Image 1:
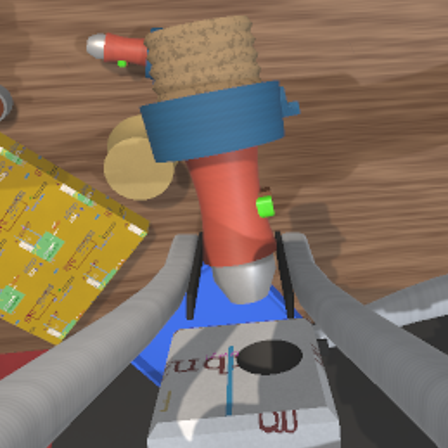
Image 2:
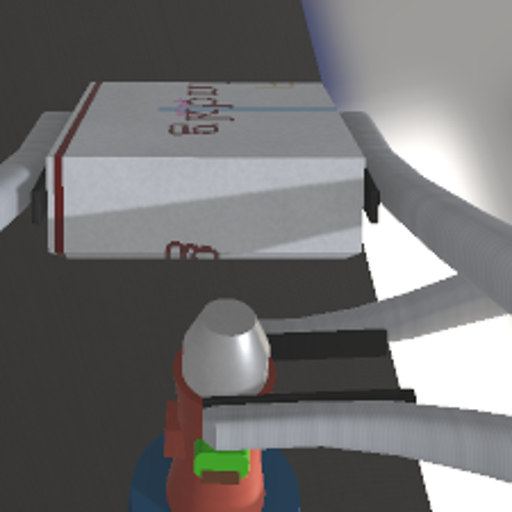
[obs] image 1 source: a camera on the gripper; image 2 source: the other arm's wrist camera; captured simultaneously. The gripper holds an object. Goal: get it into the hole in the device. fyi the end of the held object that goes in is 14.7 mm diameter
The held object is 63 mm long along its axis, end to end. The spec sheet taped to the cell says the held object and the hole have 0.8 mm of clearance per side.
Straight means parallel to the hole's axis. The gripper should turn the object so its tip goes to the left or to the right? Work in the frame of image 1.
So the tip goes to the left.
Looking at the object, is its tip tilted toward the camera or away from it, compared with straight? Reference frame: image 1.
toward
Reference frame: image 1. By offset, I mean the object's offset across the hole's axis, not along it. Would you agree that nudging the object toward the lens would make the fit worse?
Yes
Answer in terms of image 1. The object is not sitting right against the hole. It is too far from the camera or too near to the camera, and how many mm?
Too near to the camera, by 5.4 mm.
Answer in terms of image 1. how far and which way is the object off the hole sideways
3.6 mm left
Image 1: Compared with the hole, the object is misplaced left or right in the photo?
Left
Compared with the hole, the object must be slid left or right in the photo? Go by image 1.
Right
